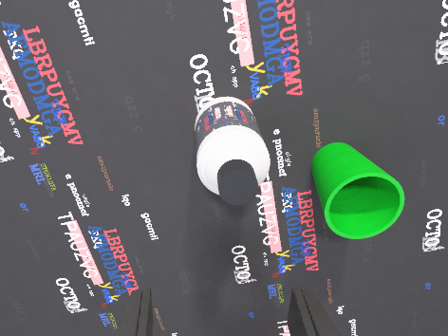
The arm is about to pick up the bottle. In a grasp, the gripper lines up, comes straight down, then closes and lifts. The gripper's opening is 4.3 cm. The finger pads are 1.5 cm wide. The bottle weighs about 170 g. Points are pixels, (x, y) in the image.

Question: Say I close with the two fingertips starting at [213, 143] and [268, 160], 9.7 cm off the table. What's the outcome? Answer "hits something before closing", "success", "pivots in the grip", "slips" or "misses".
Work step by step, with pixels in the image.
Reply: Way in: clear.
The fingers overlap it by 2.5 cm from their tips.
They meet a corner or a slope.
That's too steep for friction to hold.
Answer: slips
